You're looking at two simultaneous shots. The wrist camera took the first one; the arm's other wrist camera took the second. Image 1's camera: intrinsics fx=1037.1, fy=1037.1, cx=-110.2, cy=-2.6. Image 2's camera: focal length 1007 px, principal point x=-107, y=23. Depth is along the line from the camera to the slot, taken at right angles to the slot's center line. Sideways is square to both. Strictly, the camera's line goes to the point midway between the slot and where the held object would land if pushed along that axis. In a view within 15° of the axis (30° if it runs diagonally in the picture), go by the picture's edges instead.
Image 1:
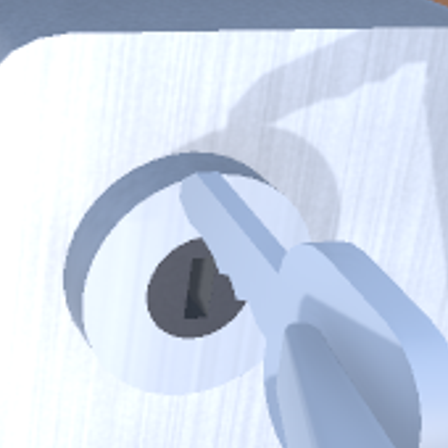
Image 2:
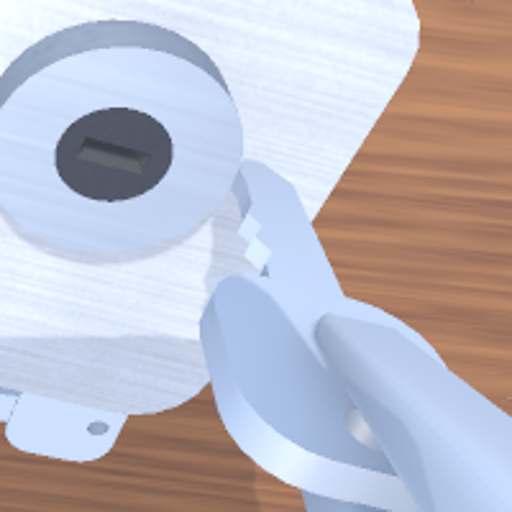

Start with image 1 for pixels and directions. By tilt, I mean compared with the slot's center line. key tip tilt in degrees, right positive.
5

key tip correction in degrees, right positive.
-5

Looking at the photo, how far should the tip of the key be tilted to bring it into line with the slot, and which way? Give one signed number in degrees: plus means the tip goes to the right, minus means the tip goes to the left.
-5°

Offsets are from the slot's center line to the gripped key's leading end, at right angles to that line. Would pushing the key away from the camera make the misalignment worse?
No

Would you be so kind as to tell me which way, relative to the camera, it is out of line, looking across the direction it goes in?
Toward the camera
